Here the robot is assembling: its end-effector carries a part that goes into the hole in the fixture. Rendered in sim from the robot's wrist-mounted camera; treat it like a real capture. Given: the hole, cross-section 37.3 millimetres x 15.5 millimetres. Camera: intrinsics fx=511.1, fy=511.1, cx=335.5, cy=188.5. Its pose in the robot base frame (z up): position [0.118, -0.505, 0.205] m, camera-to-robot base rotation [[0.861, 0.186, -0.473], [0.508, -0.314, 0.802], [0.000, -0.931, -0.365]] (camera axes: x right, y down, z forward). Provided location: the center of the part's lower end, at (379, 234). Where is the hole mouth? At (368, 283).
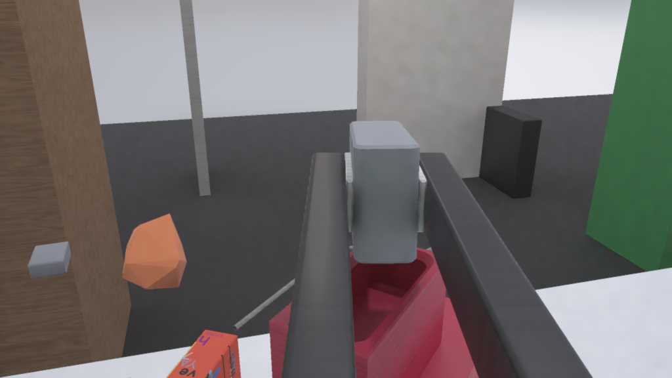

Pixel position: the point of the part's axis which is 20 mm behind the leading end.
(380, 149)
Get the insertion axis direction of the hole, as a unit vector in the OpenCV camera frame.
[0.00, 0.93, 0.37]
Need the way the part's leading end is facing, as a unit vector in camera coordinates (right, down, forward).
[0.01, 0.96, 0.27]
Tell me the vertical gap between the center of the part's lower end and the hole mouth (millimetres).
8.1 mm
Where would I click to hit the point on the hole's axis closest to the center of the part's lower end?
(369, 251)
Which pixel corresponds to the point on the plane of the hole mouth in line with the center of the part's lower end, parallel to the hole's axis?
(378, 264)
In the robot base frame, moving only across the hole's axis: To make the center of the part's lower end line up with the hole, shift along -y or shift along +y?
-y
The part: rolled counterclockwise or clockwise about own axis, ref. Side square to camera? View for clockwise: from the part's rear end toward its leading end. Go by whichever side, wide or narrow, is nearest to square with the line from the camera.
Counterclockwise
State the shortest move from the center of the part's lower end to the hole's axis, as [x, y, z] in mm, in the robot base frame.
[1.9, -8.6, 0.0]
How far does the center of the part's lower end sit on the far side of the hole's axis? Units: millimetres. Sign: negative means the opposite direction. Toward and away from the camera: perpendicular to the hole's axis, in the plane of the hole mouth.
8.6
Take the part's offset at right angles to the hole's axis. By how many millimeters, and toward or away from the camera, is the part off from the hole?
8.6 mm away from the camera.
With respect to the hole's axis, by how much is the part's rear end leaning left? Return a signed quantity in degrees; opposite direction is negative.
1
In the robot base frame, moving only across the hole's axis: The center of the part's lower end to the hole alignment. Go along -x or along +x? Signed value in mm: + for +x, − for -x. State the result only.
1.9
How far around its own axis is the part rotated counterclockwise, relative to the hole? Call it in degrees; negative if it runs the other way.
31
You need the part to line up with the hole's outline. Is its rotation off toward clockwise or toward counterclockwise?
It's off toward counterclockwise.
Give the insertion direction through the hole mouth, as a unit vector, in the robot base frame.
[0.00, 0.00, -1.00]
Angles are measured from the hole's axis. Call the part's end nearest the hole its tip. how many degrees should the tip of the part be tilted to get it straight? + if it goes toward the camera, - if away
-6°
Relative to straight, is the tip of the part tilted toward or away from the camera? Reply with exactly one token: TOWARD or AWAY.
TOWARD
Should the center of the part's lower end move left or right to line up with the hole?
Left
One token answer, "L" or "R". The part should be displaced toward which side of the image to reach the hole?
L
